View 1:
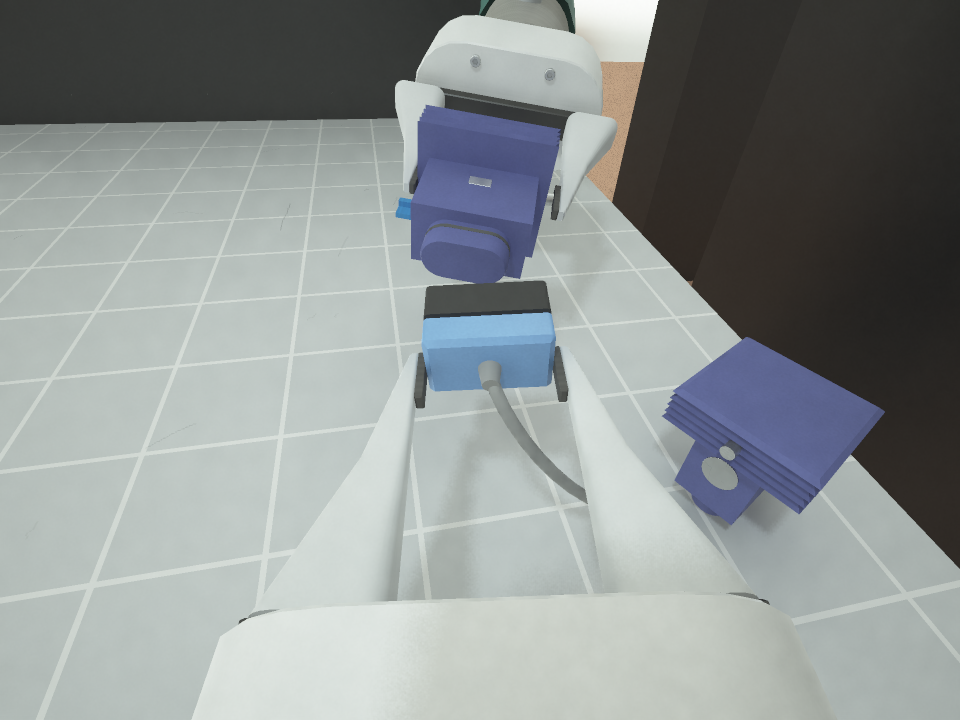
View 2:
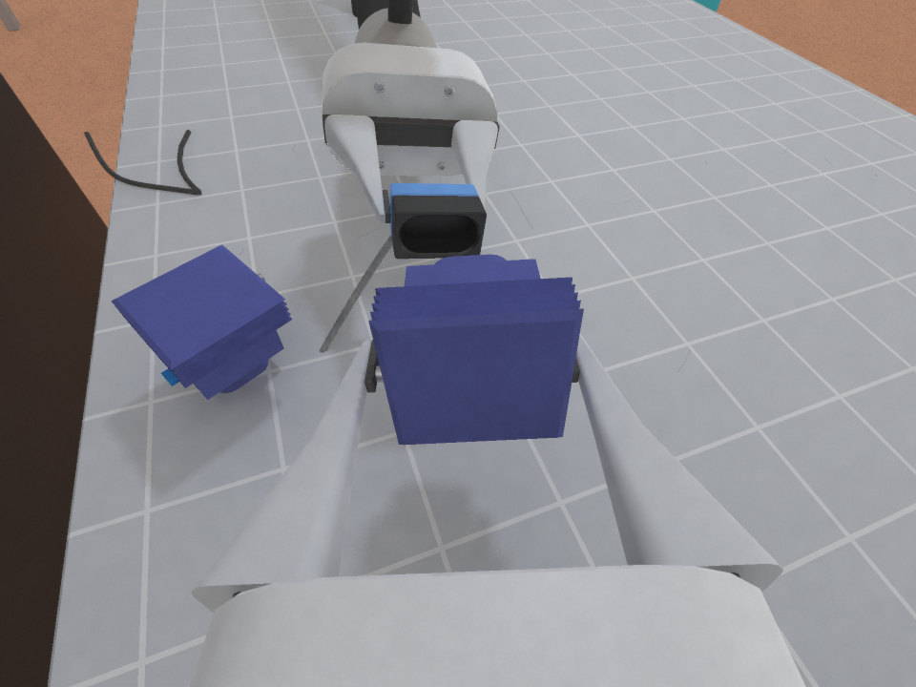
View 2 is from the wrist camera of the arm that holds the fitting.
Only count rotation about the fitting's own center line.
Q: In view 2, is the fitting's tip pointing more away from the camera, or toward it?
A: Away
